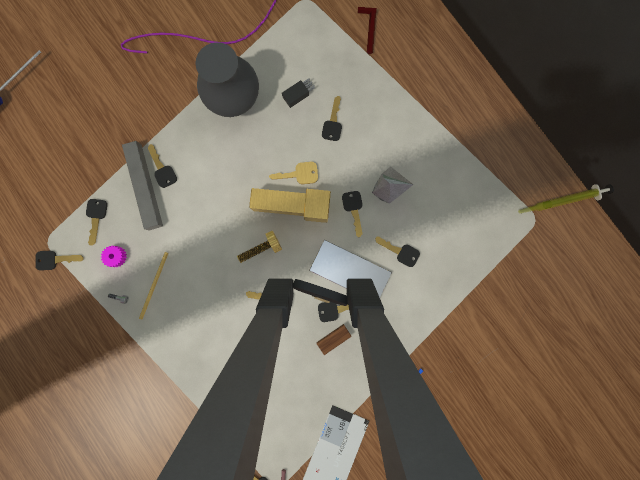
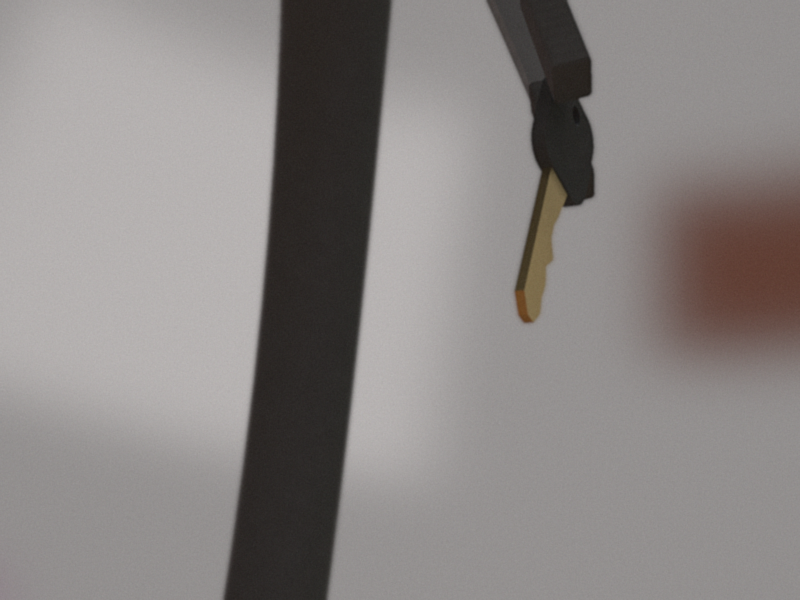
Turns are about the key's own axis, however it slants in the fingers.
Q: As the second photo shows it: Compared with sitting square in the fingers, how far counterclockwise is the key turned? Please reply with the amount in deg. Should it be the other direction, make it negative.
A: +18
